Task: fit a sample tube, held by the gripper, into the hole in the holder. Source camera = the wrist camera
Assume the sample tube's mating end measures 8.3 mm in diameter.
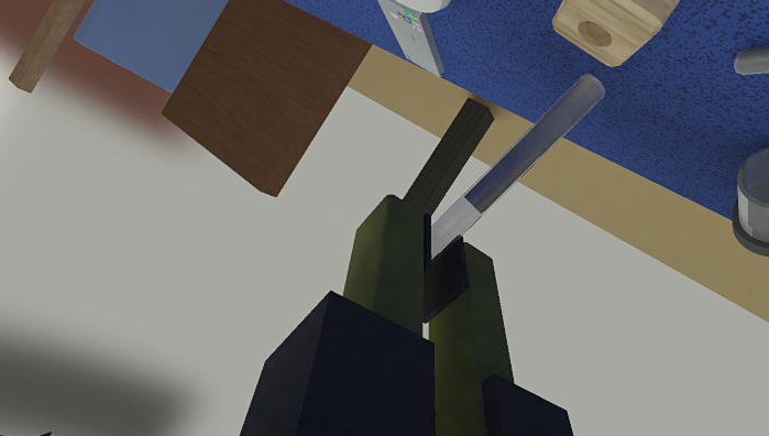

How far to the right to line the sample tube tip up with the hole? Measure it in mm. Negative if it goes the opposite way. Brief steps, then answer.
Tip at x=595, y=84, hole at x=594, y=34
Gap along the axis ≈ 10.4 mm
Pushed straight in, it lands at x=617, y=51
Its miss has a component of 28.2 px to the right
Scale that way ≈ 3.73 px/mm
Offset = 28.2 / 3.73 = 7.6 mm
So: -7.6

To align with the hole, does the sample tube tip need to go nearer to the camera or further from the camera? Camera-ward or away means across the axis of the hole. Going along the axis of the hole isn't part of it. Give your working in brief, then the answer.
Tip at x=595, y=84, hole at x=594, y=34
Gap along the axis ≈ 10.4 mm
Pushed straight in, it lands at x=617, y=51
Its miss has a component of 3.3 px further from the camera
Scale that way ≈ 2.0 px/mm
Offset = 3.3 / 2.0 = 1.6 mm
So: Nearer

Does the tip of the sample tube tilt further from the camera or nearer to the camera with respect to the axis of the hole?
Nearer

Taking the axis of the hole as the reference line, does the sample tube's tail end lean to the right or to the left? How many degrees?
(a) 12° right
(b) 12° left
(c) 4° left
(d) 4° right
b
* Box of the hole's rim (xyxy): [577, 20, 611, 47]
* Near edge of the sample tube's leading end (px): x=598, y=79
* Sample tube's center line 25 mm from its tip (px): x=527, y=150
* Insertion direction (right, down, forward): [0.55, -0.84, -0.05]
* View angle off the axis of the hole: 62°
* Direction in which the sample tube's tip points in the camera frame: [0.70, -0.70, -0.15]
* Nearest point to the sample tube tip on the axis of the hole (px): x=572, y=67
